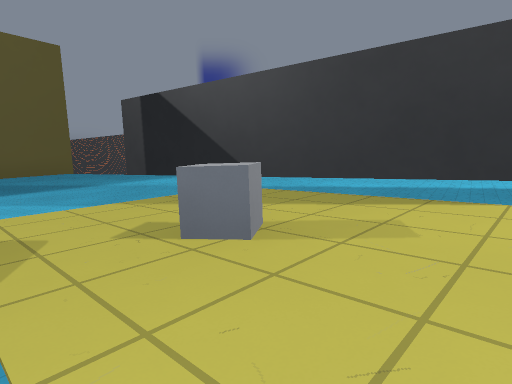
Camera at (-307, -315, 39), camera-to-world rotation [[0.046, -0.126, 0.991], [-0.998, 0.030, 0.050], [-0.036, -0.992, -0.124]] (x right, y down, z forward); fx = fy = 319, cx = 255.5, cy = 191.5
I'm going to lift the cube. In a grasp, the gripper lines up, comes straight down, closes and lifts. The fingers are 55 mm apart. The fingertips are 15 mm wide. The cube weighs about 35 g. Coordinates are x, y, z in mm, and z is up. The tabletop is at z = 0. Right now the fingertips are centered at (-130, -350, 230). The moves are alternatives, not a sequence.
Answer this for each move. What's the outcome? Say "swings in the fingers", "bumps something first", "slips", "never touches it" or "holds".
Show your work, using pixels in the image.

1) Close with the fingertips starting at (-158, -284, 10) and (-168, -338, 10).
Open fingertips: (208, 214) and (326, 216)
Their height above the table: 10 mm
Way in: a finger hits the cube at (210, 166).
Answer: bumps something first

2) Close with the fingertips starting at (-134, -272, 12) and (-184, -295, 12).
Open fingertips: (196, 205) and (222, 224)
Their height above the table: 12 mm
Way in: a finger hits the cube at (208, 163).
Answer: bumps something first

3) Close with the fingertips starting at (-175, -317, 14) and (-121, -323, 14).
Open fingertips: (279, 213) and (286, 194)
Their height above the table: 14 mm
Way in: clear.
Between the pads: nothing. They close 5 mm to the side of it.
Answer: never touches it

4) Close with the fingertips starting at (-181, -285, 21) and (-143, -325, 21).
Open fingertips: (200, 201) and (292, 187)
Their height above the table: 21 mm
Way in: clear.
The fingers overlap it by 13 mm from their tips.
They meet a corner or a slope.
That's too steep for friction to hold.
Answer: slips

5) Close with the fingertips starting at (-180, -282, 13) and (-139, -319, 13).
Open fingertips: (193, 219) and (281, 201)
Their height above the table: 13 mm
Way in: clear.
The fingers overlap it by 21 mm from their tips.
They meet a corner or a slope.
That's too steep for friction to hold.
Answer: slips
